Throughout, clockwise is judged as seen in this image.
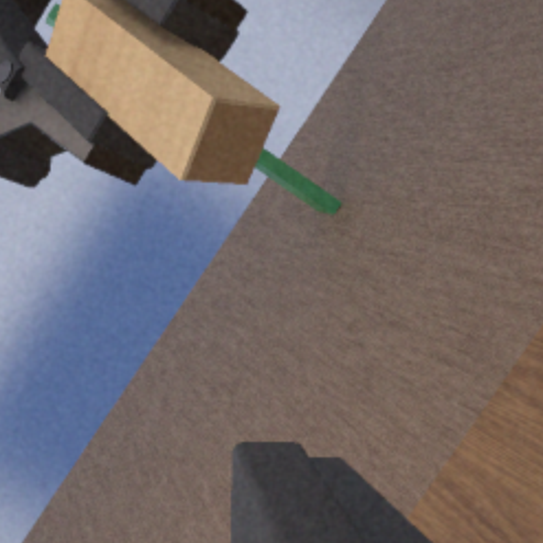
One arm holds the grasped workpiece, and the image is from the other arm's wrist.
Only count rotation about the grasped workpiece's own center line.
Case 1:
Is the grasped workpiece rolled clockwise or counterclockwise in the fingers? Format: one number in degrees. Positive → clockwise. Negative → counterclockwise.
-16
